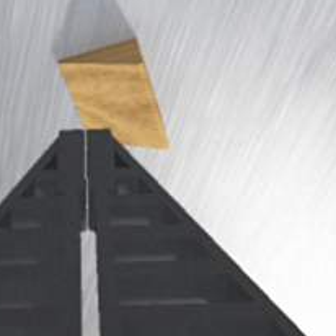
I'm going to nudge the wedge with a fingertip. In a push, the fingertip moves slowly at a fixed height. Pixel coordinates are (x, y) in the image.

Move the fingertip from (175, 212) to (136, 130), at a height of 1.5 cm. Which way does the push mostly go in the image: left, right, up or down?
up

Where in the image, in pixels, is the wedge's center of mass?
(123, 97)

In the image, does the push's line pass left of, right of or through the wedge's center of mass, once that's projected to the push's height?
Through it

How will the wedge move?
It slides along with almost no turn.
